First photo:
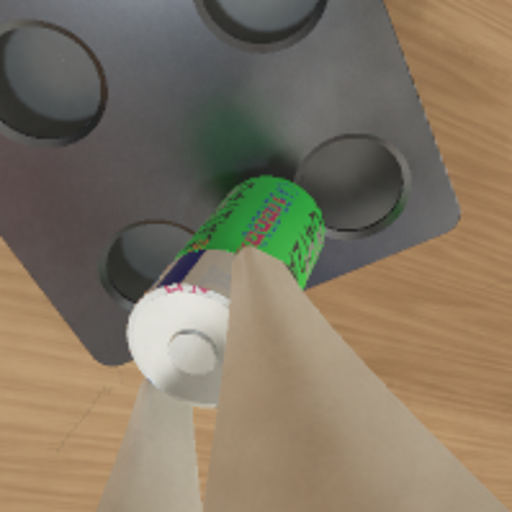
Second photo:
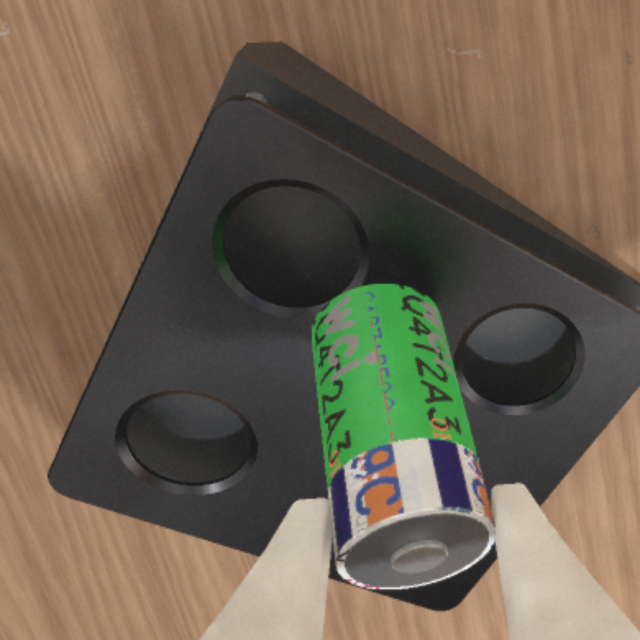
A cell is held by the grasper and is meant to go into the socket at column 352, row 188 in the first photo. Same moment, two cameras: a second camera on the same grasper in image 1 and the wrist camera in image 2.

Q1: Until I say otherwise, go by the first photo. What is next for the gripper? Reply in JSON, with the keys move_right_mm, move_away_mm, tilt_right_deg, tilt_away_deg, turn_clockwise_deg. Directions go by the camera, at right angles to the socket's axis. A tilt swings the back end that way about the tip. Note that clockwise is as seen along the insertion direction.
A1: {"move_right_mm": 21.1, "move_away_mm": -1.3, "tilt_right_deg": 17, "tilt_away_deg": 7, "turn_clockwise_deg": 0}
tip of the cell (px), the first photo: [272, 225]
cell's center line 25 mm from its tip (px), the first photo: [239, 277]
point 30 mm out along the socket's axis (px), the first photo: [373, 252]
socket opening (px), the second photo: [292, 252]
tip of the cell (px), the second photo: [377, 329]
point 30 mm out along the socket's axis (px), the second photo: [270, 327]
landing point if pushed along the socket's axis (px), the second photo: [378, 310]
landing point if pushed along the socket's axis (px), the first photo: [271, 209]
